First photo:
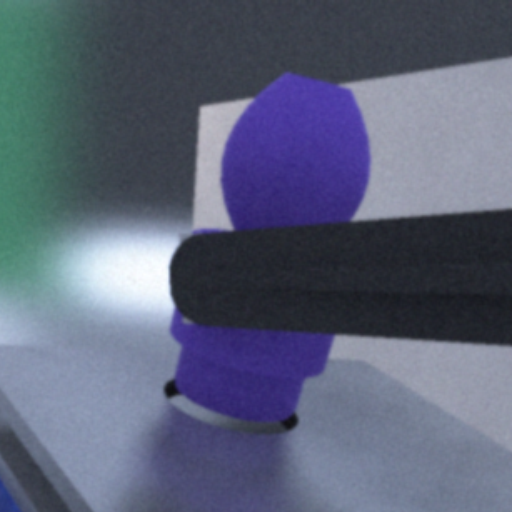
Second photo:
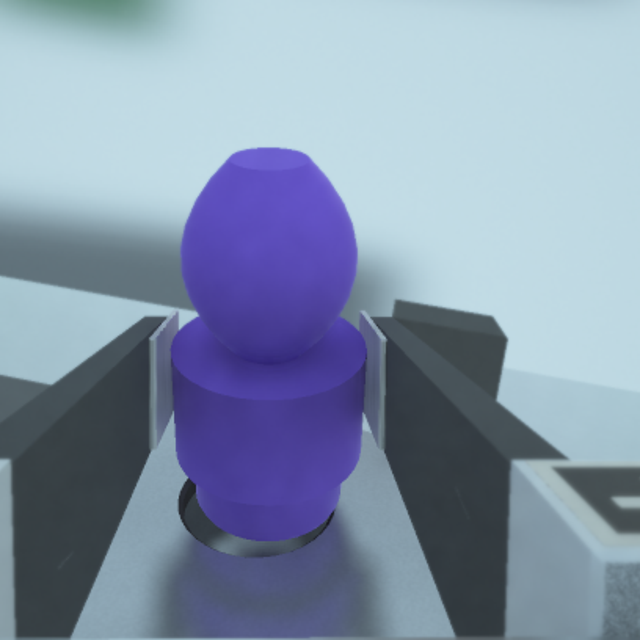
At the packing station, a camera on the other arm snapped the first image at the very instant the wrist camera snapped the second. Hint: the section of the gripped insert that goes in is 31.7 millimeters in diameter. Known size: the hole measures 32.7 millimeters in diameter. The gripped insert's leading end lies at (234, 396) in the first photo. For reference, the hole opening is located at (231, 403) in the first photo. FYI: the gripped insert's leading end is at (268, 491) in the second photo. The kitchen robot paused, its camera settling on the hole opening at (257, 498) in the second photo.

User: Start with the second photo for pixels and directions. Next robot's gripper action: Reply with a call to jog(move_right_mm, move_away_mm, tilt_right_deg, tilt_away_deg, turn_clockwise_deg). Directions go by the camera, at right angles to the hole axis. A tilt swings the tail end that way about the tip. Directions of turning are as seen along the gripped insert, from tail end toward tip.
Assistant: jog(-2.5, -0.9, 0, 0, 0)
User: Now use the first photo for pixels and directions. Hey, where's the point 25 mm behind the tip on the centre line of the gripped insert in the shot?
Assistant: (259, 301)
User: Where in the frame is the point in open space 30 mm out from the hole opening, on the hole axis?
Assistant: (261, 288)
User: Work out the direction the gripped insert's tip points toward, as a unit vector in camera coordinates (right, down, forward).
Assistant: [-0.23, 0.90, 0.37]
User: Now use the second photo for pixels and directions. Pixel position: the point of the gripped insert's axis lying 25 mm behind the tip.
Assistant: (268, 396)
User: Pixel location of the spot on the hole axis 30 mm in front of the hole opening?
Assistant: (256, 382)
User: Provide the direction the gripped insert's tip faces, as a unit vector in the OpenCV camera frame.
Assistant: [-0.01, 0.91, 0.40]
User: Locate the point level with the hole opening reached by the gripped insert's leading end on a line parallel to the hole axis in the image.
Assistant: (268, 495)
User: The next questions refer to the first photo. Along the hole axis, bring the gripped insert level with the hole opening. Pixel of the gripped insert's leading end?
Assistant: (233, 400)
